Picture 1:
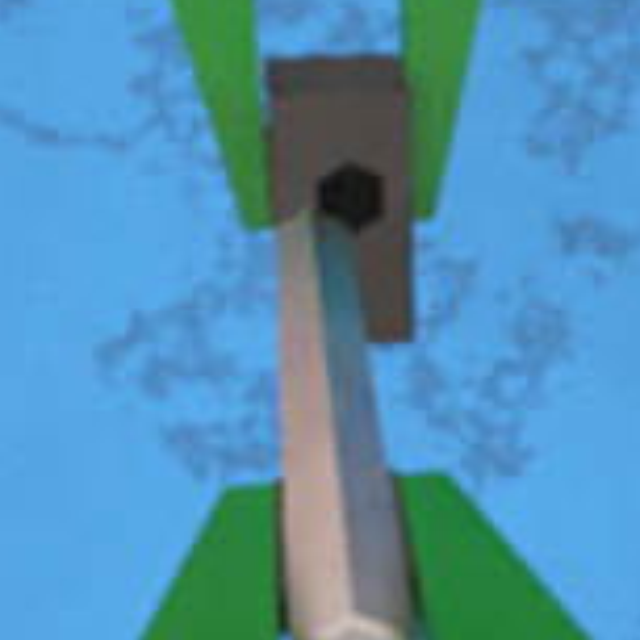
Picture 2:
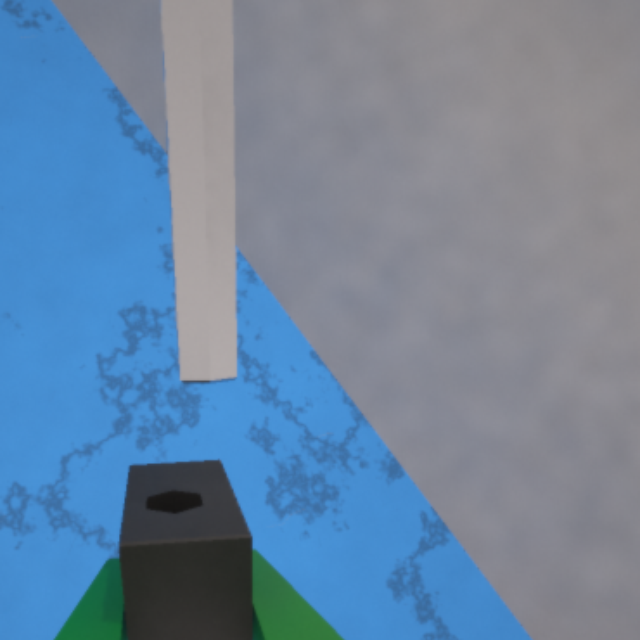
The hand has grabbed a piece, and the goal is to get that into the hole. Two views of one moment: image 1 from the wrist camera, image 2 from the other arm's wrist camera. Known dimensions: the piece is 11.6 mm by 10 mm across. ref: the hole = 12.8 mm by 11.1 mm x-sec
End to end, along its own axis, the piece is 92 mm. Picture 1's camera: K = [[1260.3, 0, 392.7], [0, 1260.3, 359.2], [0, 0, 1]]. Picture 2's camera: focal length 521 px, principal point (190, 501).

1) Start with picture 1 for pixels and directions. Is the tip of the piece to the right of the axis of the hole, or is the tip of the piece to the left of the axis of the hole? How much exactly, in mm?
7.0 mm left

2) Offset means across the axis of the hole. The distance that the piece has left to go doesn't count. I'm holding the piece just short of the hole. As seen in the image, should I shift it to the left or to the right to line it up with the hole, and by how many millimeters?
To the right, 7.0 mm

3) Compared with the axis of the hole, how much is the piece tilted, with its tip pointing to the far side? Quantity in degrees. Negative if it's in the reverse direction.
-1

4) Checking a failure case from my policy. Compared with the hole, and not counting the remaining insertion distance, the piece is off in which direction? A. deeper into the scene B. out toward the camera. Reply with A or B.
B

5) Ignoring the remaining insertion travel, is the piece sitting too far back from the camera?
No.
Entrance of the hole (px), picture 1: (351, 198)
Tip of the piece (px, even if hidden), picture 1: (311, 244)
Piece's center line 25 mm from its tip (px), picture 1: (318, 317)
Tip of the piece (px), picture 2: (207, 379)
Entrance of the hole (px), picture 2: (174, 501)
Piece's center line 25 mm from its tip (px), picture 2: (202, 224)
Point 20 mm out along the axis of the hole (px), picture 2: (168, 401)
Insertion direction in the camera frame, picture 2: [0.04, 0.93, 0.37]
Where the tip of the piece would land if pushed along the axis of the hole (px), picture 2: (210, 501)
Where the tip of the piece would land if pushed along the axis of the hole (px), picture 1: (305, 193)
